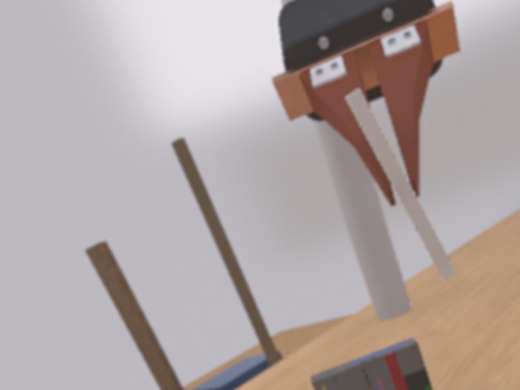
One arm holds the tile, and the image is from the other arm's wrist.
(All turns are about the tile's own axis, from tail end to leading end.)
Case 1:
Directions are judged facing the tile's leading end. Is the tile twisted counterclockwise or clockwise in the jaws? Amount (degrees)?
Counterclockwise, 12°

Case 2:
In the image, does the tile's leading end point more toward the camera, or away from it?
Toward
